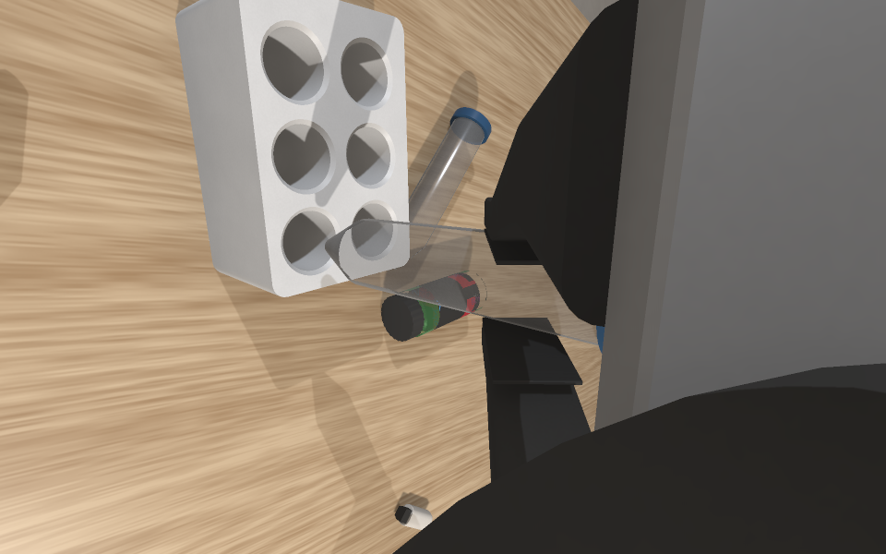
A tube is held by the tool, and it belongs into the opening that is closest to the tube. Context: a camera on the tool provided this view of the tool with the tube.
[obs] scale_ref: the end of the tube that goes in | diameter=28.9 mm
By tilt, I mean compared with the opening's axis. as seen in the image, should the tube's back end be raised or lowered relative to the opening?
it should be lowered.
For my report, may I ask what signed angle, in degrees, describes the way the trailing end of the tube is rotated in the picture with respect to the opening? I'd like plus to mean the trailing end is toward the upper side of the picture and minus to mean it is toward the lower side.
+2°
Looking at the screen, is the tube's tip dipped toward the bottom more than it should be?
Yes
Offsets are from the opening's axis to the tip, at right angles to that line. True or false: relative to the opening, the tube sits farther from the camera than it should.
False
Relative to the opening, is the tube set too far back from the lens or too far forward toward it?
Too far forward toward the lens, 1 mm.
